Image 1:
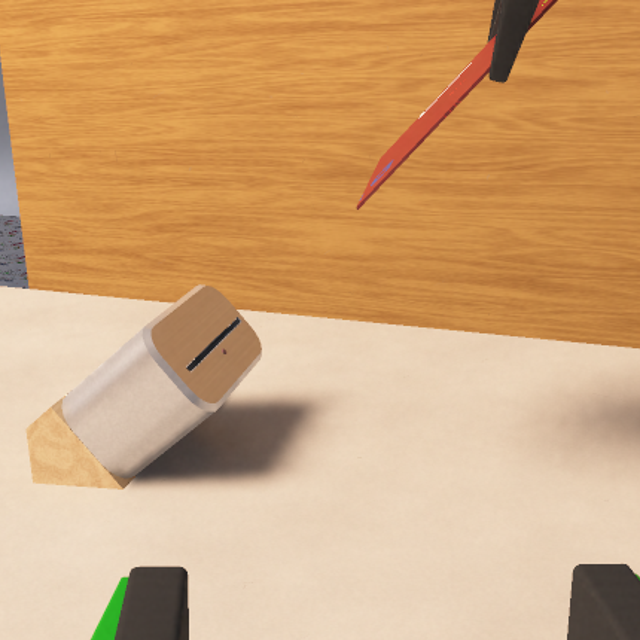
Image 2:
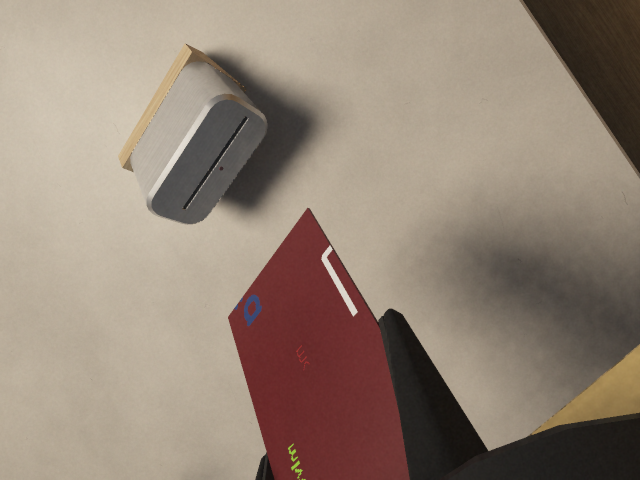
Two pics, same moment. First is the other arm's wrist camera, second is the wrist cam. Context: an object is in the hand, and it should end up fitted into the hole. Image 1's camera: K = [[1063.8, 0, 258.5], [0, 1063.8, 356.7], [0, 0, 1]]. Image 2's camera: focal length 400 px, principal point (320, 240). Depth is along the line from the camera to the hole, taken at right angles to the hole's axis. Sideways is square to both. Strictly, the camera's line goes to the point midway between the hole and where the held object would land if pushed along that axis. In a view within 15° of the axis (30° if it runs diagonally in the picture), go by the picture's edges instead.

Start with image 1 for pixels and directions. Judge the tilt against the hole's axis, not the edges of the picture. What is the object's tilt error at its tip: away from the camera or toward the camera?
The tip is off by 4° away from the camera.
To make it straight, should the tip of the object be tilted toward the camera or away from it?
The tip should be tilted 4° toward the camera.
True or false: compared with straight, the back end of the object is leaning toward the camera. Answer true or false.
true
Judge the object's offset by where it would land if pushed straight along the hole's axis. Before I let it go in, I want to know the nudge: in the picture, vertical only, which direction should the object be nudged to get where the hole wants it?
Down
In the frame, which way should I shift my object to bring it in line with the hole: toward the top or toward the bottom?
bottom
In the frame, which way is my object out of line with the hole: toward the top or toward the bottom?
top
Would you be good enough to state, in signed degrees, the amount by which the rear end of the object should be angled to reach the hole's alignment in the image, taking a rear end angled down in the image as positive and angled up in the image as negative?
+6°
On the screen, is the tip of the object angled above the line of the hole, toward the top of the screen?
No
